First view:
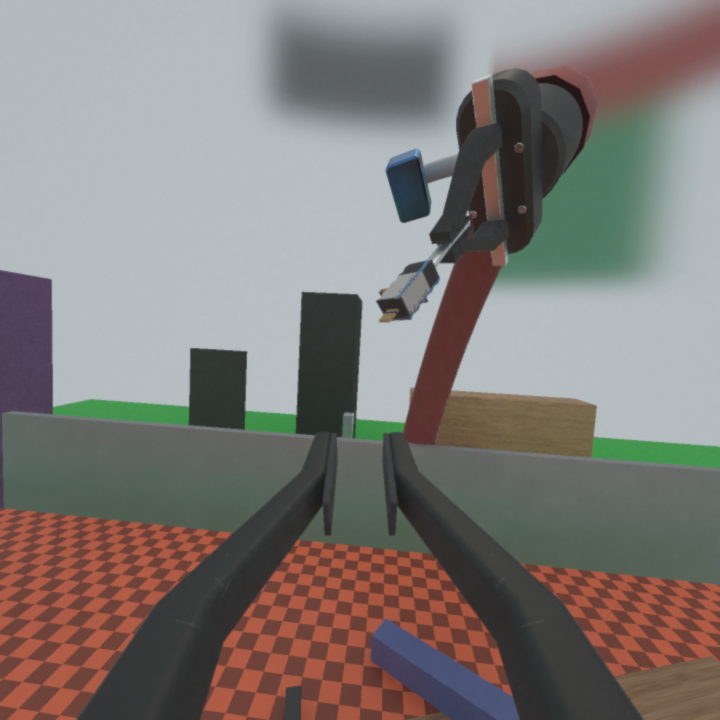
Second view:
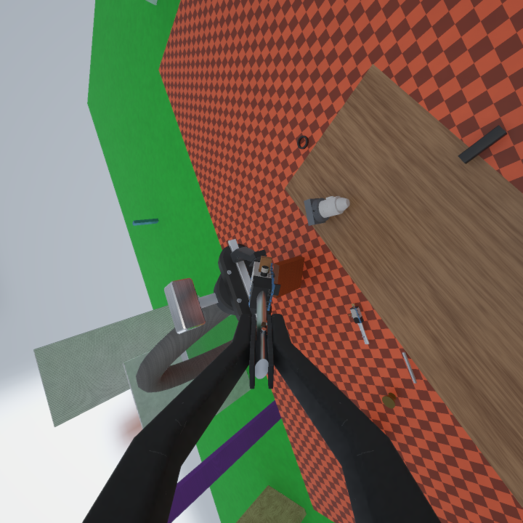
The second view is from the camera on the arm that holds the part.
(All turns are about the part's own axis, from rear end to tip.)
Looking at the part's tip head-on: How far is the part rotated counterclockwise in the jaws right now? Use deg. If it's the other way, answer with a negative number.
10

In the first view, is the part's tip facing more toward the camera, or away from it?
toward

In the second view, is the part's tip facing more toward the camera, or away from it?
away
